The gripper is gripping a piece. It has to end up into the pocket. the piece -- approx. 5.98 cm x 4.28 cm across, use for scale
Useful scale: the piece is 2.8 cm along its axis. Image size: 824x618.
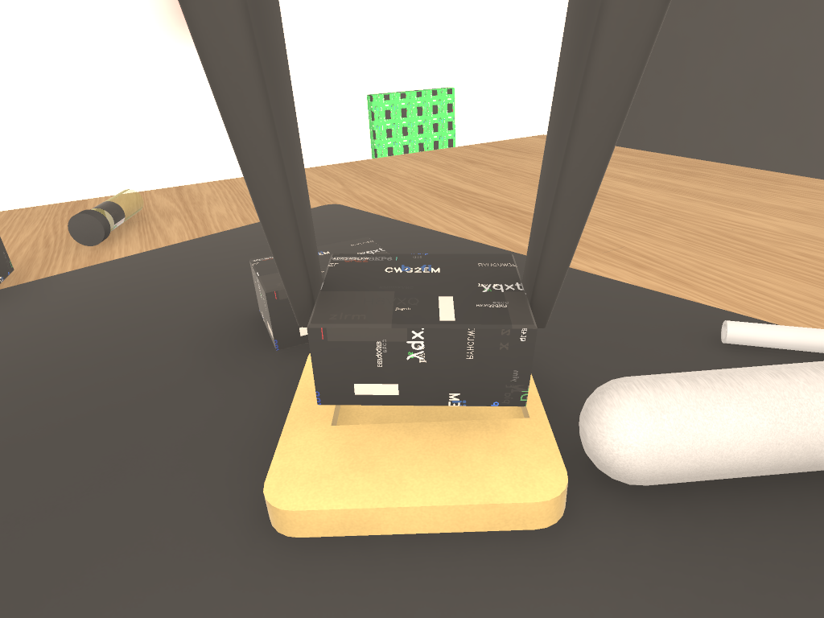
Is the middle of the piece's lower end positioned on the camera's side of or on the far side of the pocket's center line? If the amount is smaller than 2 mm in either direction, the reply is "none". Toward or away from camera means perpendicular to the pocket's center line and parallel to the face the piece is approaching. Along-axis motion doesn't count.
Camera's side
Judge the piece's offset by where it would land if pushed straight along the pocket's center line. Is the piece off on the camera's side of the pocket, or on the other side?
the camera's side
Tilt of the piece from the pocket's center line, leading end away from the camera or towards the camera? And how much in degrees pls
6 degrees away
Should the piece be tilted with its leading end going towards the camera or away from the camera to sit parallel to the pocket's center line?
Towards
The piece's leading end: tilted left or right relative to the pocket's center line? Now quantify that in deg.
3 degrees left
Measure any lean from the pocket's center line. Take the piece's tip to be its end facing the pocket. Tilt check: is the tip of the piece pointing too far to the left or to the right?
left
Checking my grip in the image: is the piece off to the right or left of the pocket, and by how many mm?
Left, 1.9 mm
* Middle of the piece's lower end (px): (421, 361)
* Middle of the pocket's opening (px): (428, 381)
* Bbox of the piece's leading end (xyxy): [320, 325, 522, 406]
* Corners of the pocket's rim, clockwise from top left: (347, 351), (506, 344), (529, 417), (331, 425)
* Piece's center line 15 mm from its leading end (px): (421, 322)
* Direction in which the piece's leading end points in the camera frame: [0.01, 0.85, 0.53]
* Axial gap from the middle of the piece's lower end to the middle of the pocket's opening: 12.2 mm
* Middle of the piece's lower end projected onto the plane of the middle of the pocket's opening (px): (423, 392)
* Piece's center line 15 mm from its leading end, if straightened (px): (419, 320)
